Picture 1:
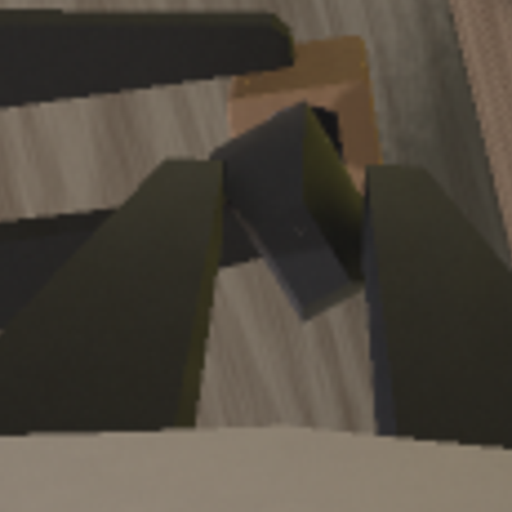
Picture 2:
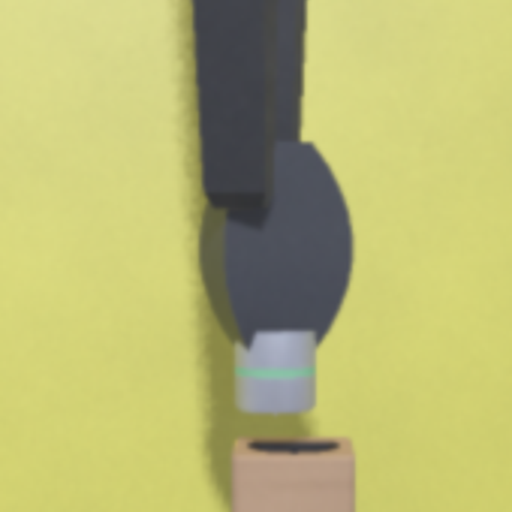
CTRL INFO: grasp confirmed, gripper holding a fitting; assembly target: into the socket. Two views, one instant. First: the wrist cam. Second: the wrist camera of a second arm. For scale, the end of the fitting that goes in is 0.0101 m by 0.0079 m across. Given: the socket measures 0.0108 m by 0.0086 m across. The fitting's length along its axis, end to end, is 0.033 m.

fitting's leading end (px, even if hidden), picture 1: (304, 152)
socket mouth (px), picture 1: (307, 161)
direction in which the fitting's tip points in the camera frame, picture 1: [0.03, -0.22, 0.98]
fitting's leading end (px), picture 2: (275, 407)
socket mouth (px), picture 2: (293, 445)
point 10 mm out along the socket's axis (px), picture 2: (293, 365)
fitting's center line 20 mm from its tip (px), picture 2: (275, 245)
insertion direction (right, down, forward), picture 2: [0.00, 0.98, 0.20]
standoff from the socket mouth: 4.8 mm
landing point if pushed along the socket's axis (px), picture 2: (275, 445)
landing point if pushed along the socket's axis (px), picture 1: (304, 140)
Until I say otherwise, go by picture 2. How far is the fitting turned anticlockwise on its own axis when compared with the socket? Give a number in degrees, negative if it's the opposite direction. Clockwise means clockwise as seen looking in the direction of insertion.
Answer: 22
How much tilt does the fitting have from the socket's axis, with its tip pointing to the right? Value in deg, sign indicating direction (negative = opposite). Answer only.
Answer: 0
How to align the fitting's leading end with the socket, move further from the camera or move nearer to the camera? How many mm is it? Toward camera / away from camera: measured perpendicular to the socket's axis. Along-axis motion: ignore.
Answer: 0.0 mm
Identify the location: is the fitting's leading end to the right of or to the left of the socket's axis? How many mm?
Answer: 2.2 mm left
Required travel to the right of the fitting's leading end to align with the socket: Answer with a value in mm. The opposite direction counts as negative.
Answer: 2.2
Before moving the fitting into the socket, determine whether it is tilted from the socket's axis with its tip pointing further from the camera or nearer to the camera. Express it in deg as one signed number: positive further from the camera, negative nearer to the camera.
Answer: 0
